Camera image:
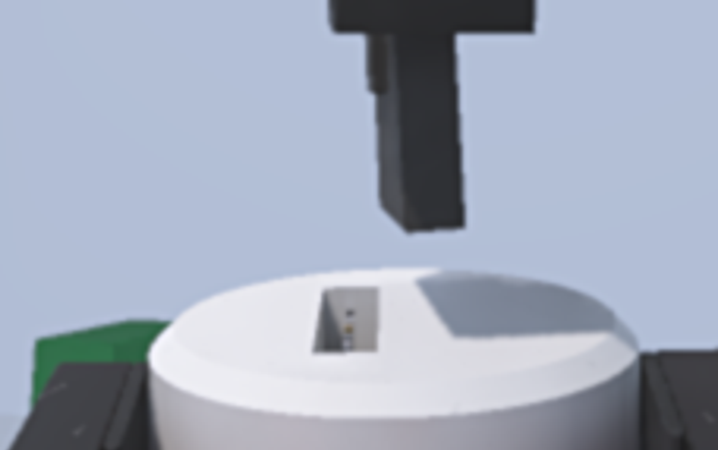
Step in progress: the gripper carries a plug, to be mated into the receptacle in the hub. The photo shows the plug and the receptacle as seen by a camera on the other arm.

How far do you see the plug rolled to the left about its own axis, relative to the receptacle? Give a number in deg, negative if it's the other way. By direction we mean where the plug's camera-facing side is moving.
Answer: -6

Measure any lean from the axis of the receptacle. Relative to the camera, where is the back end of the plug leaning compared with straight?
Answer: Away from the camera

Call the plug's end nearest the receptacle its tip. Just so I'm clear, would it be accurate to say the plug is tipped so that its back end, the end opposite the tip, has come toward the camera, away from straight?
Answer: No

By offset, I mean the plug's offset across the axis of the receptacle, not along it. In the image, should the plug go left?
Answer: Yes

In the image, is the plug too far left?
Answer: No

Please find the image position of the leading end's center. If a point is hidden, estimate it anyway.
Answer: [419, 219]

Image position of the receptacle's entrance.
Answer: [348, 317]

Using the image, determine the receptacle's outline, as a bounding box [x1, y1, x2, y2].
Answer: [311, 286, 380, 354]

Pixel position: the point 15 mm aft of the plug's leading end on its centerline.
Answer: [412, 55]

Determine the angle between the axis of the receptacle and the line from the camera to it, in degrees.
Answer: 76°

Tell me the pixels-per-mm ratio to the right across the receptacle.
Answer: 10.8

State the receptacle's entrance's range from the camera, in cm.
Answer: 17.1 cm

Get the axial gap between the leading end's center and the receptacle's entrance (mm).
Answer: 8.7 mm

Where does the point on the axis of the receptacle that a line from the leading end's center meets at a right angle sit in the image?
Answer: [348, 220]

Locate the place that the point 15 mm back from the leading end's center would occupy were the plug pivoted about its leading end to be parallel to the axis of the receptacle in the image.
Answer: [418, 56]
